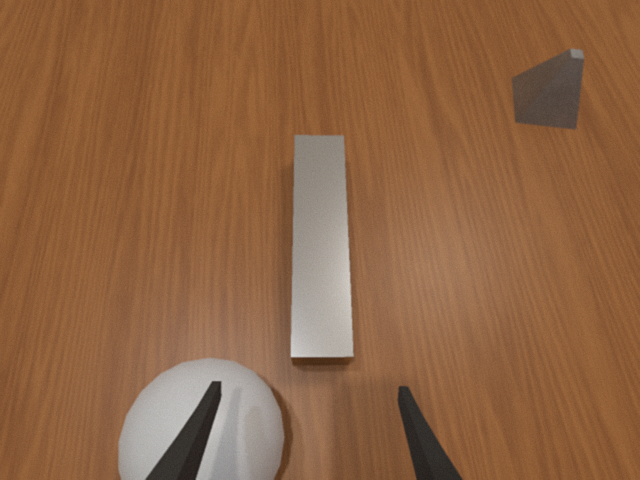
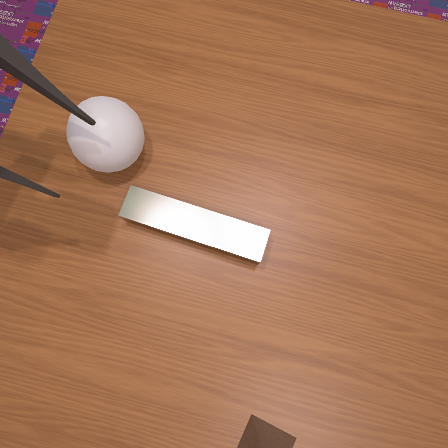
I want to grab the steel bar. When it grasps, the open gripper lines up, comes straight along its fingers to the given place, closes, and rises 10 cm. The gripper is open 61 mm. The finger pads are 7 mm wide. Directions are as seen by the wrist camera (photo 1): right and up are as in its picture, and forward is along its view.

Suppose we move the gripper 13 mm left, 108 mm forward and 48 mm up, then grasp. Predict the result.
A finger hits the steel bar on the way in.

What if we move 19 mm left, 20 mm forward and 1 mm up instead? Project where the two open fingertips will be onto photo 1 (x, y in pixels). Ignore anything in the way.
(185, 367) and (341, 371)
